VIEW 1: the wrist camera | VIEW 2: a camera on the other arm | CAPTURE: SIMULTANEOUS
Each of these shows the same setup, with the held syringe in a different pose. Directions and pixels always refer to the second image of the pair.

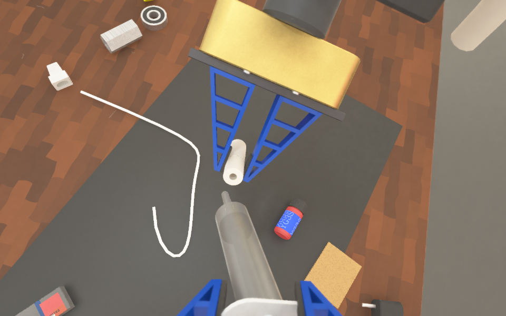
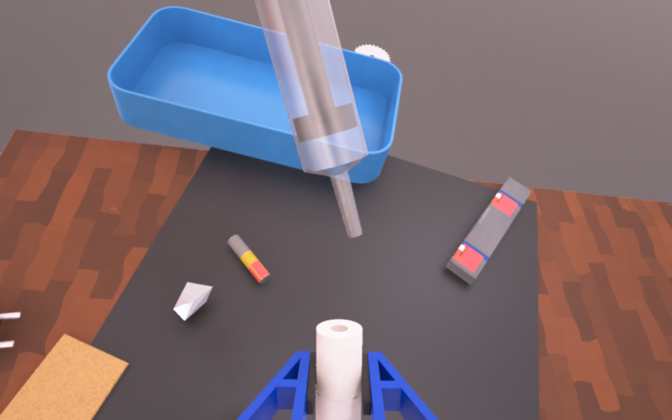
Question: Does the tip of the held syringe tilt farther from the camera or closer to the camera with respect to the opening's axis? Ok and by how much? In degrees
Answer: farther, 5°

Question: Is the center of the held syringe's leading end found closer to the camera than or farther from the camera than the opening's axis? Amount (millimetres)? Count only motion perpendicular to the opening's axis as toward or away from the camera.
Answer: closer, 4 mm
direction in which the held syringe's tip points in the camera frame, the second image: [0.26, 0.94, 0.21]
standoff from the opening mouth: 28 mm

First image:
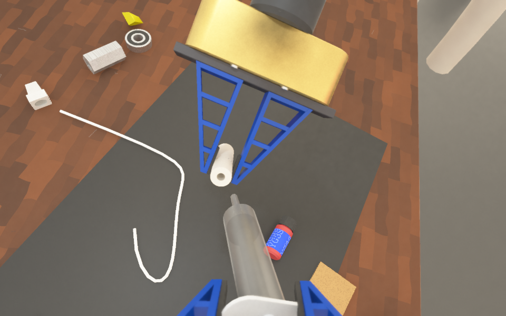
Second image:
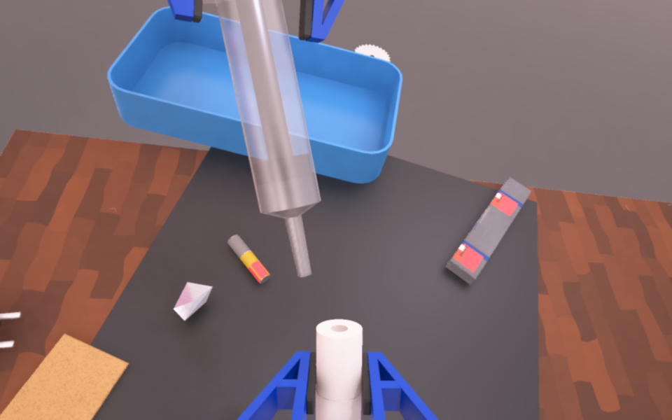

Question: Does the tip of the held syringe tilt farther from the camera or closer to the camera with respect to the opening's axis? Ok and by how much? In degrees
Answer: closer, 2°

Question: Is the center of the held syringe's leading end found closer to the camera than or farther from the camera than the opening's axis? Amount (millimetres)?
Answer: farther, 3 mm
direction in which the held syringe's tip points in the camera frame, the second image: [0.19, 0.98, 0.10]
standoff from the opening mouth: 15 mm
